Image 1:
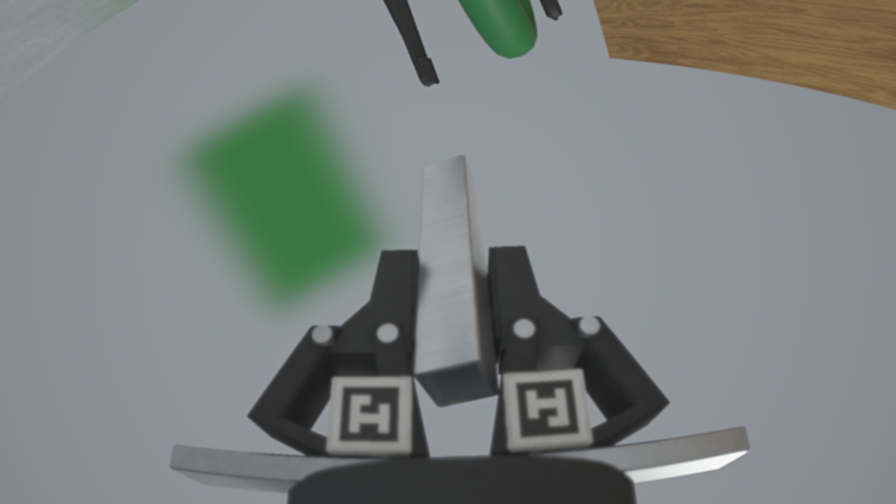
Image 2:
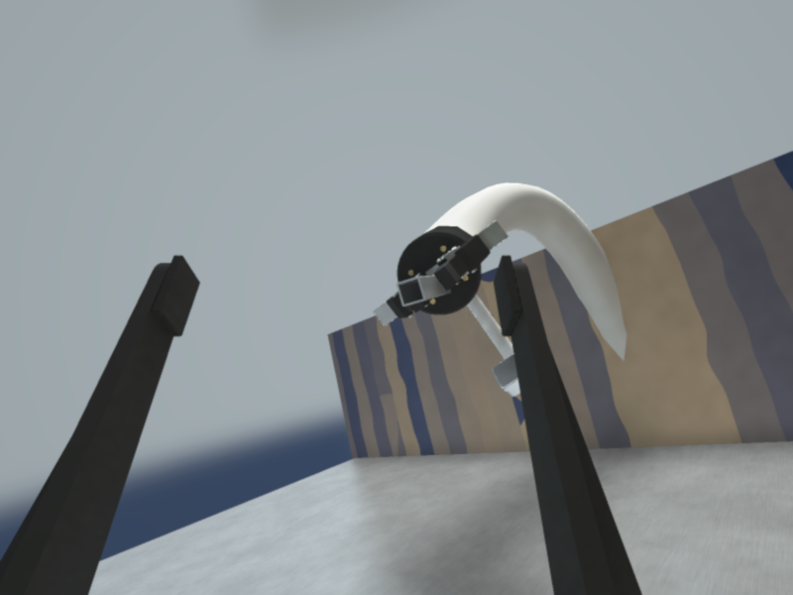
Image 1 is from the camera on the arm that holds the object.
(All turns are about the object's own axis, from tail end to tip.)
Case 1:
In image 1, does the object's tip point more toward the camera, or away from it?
Away
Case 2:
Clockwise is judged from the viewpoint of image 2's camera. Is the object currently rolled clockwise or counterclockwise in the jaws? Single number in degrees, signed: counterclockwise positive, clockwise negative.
-19
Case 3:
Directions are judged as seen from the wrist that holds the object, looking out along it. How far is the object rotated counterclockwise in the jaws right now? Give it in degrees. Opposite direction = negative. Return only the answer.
19
